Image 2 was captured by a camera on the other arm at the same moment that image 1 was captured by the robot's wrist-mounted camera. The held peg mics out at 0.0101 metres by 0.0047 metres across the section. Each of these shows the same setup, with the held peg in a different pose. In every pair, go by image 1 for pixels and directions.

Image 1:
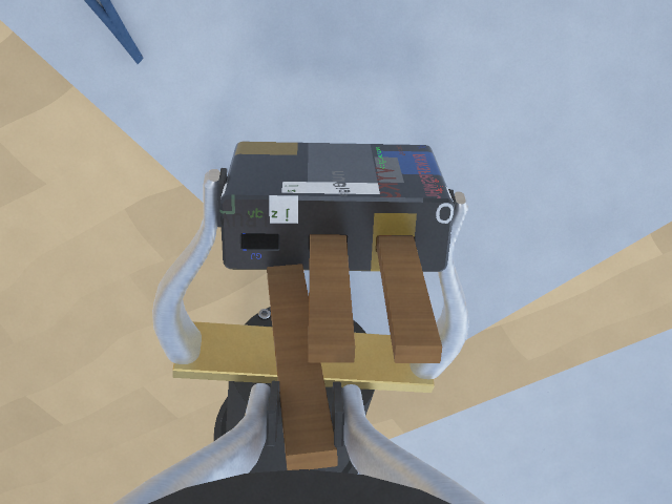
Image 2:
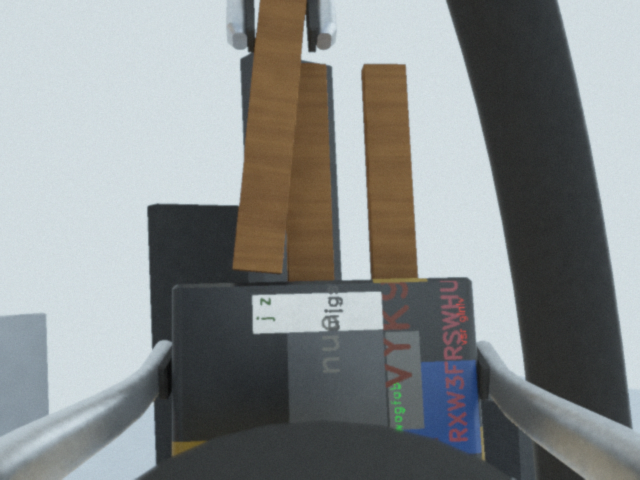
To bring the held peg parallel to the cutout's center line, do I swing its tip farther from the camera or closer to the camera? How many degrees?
farther, 2°
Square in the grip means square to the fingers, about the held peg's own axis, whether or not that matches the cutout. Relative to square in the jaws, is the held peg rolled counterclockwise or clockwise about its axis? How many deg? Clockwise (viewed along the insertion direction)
counterclockwise, 3°

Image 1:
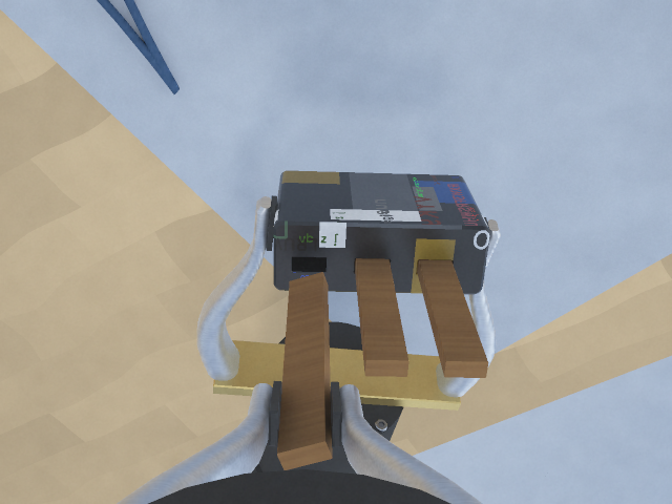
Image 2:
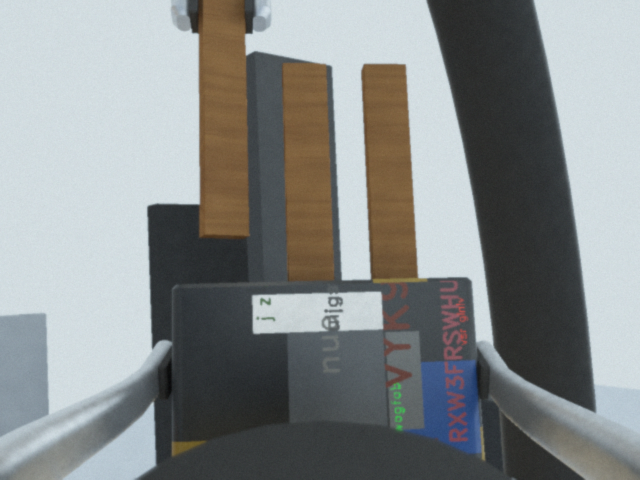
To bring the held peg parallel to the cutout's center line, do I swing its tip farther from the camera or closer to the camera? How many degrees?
0°
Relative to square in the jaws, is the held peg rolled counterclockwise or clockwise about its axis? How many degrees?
counterclockwise, 19°

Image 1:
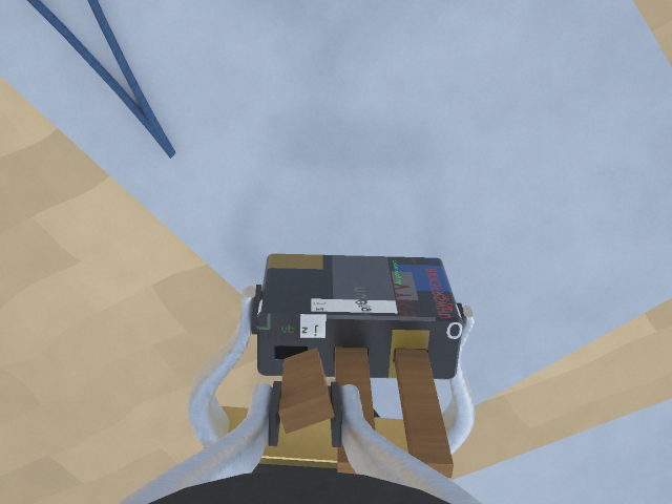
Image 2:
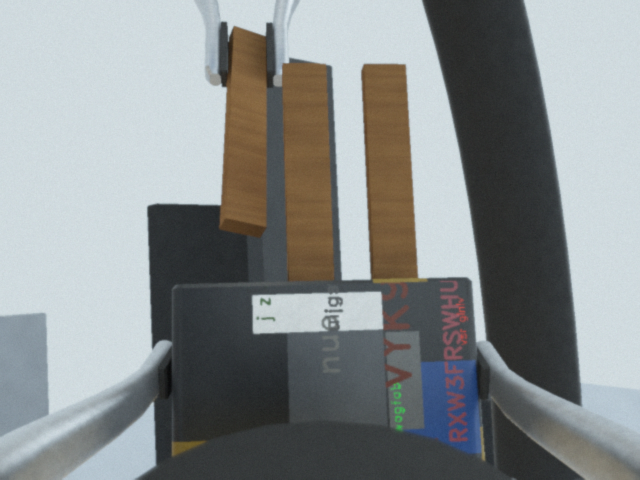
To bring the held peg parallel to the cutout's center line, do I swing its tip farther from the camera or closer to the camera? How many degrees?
closer, 26°
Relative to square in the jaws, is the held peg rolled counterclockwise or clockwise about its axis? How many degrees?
counterclockwise, 20°
